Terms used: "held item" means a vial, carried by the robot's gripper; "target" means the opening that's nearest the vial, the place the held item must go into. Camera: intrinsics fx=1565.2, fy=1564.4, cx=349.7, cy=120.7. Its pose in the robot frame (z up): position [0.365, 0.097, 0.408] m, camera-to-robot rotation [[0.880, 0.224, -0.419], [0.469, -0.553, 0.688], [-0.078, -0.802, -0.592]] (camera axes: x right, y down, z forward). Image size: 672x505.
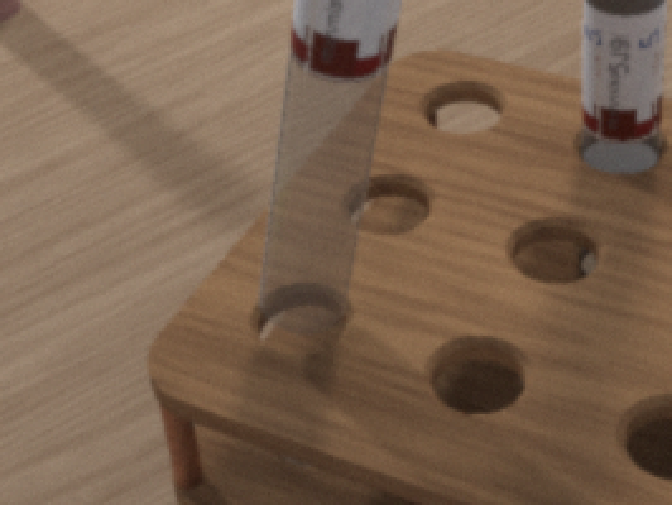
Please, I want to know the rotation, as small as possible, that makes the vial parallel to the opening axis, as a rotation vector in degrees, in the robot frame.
[0, -13, 0]

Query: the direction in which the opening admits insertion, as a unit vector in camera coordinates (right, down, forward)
[0.08, 0.80, 0.59]

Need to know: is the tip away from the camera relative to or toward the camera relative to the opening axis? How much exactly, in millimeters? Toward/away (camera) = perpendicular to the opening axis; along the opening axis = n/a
Toward, 1.7 mm

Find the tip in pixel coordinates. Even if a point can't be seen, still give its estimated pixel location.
(301, 303)

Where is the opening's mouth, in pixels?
(301, 317)

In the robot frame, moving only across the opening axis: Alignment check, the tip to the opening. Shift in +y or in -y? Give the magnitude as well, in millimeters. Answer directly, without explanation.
+y, 1.2 mm

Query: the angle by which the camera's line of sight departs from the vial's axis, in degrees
41 deg

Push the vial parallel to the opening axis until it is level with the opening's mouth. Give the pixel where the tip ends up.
(304, 324)

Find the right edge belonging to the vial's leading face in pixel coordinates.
(340, 303)

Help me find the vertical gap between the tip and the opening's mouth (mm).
4.7 mm

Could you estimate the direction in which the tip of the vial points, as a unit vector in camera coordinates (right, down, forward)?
[-0.12, 0.73, 0.68]

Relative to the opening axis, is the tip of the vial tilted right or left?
Left

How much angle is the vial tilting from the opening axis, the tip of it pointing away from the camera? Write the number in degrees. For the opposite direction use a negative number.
8

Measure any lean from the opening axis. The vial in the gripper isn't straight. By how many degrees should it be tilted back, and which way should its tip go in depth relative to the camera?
8°, tip toward the camera

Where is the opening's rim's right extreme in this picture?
(346, 311)

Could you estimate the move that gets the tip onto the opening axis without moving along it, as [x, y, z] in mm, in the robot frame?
[-1.2, 1.2, 0.0]

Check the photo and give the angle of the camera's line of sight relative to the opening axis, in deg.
47 deg
